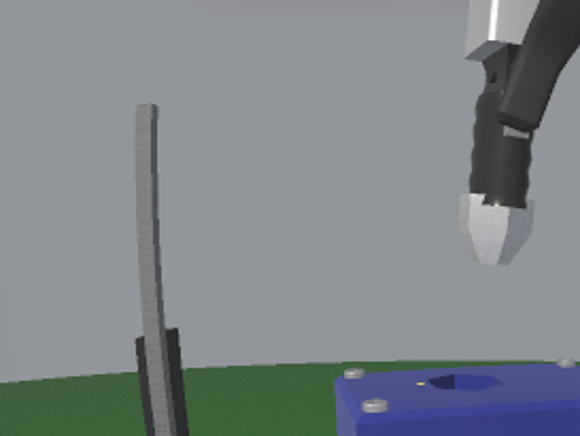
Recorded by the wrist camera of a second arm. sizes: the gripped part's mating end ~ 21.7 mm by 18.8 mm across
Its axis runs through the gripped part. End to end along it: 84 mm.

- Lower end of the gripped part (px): x=491, y=263
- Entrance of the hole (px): x=465, y=381
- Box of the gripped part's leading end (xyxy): [475, 262, 507, 265]
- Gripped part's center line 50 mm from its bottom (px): x=506, y=95
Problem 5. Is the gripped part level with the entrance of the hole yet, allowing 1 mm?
No
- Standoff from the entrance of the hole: 33.1 mm
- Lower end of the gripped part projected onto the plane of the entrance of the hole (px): x=489, y=374
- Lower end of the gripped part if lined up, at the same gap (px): x=466, y=264
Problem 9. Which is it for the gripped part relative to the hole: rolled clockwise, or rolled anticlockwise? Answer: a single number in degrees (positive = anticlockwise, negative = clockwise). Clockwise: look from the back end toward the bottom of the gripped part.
-1
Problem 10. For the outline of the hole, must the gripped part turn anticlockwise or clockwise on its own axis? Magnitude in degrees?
Anticlockwise, 1°
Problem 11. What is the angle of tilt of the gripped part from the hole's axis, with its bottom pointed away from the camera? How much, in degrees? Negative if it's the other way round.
1
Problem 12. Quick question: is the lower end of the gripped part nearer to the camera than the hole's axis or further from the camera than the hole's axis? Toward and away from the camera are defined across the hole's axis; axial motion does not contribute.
Further
